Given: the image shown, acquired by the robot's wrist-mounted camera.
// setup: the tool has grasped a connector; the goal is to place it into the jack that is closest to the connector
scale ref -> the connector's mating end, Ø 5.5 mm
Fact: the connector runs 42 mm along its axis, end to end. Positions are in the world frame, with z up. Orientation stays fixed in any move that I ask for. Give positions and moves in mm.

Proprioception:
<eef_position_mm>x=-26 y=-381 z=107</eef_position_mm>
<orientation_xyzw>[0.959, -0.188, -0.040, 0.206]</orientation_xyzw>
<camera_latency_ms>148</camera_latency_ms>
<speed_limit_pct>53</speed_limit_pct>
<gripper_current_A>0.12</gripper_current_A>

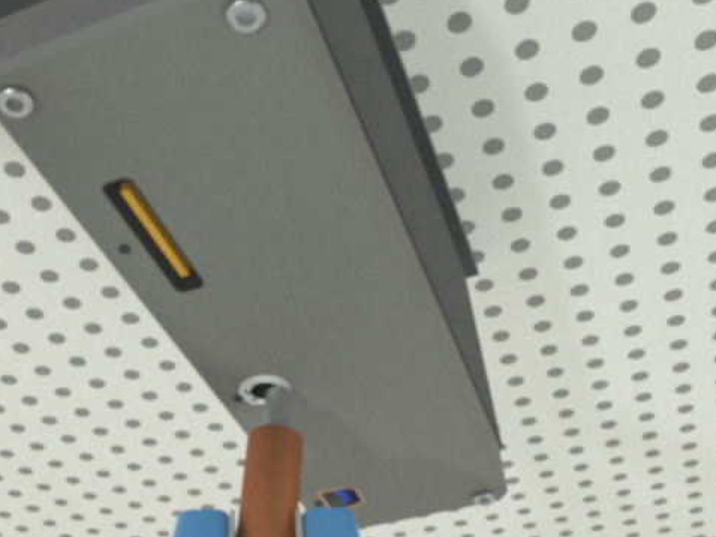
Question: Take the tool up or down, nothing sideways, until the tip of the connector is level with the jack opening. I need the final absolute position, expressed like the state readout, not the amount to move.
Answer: x=-26 y=-381 z=107
